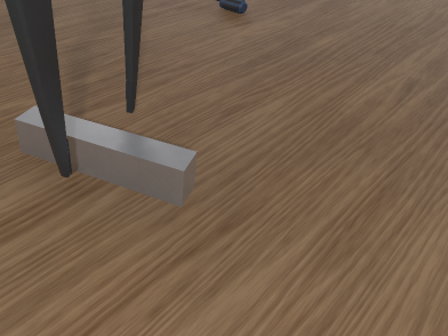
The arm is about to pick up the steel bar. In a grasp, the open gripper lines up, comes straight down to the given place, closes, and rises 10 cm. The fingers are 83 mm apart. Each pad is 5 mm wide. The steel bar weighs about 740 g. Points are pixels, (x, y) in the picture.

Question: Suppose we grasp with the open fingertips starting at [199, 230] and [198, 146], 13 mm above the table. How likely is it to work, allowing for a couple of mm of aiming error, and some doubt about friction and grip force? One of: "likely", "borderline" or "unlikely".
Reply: unlikely
